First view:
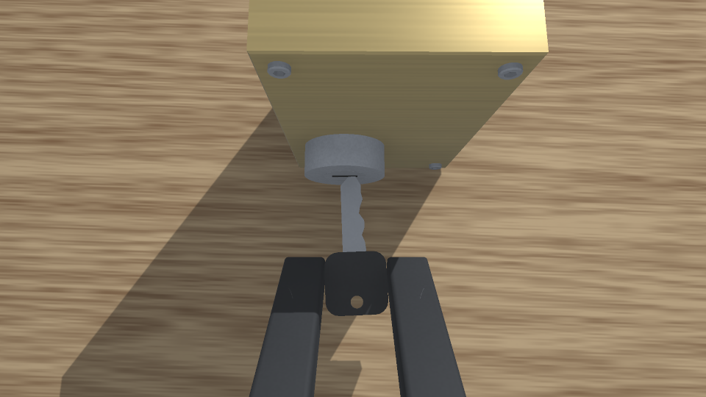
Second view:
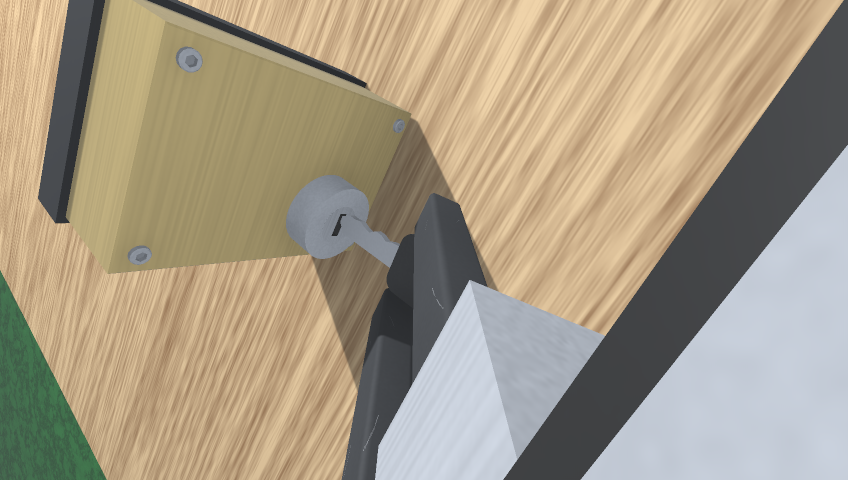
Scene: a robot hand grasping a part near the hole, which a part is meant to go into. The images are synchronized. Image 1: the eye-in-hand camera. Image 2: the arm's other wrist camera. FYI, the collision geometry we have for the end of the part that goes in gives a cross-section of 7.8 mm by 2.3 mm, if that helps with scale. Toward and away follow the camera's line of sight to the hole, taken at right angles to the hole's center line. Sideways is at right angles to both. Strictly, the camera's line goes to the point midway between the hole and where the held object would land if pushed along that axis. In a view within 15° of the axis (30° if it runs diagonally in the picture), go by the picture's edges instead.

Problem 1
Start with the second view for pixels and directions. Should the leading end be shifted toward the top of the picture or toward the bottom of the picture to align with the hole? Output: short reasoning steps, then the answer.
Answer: Leading end at [343, 218], hole at [338, 225]
Gap along the axis ≈ 0.2 mm
Pushed straight in, it lands at [343, 218]
Its miss has a component of 7.8 px toward the top of the picture
Scale that way ≈ 3.03 px/mm
Offset = 7.8 / 3.03 = 2.6 mm
=> Down
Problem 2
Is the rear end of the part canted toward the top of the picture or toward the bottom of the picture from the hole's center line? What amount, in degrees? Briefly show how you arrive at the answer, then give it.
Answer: Leading end at [343, 218]
30 mm back along its center line: [409, 265]
If it were straight, that would be at [409, 268]
The difference has a component of 2.9 px toward the top of the picture
At about 3.35 px/mm, that's 2.9 / 3.35 = 0.9 mm
Its rear end leans asin(0.9 / 30) = 2° that way, so its leading end points toward the bottom of the picture
=> Up, 2°
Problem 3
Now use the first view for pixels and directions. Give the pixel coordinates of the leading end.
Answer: [351, 177]
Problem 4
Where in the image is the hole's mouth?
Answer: [344, 176]
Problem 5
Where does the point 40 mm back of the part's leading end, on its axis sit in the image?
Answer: [356, 299]
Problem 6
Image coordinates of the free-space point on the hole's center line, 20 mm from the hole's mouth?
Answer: [344, 236]
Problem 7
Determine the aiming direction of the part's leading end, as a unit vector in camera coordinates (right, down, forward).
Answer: [-0.04, -0.98, 0.20]
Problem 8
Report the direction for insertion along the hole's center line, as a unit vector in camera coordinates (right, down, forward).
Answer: [0.00, -0.98, 0.19]
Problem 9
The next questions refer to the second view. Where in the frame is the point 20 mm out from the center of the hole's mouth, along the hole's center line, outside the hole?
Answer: [380, 257]
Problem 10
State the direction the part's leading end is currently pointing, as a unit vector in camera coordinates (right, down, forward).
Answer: [-0.74, -0.49, 0.46]
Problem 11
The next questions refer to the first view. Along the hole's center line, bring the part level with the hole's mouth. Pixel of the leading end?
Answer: [351, 176]
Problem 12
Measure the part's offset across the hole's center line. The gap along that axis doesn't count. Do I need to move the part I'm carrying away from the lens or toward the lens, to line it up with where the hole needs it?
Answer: I need to move it toward the lens.
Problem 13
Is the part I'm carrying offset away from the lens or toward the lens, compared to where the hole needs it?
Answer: It's offset away from the lens.
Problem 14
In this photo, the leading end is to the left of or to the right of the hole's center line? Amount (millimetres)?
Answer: Right, 2.4 mm
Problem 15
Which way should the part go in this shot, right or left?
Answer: It should go left.
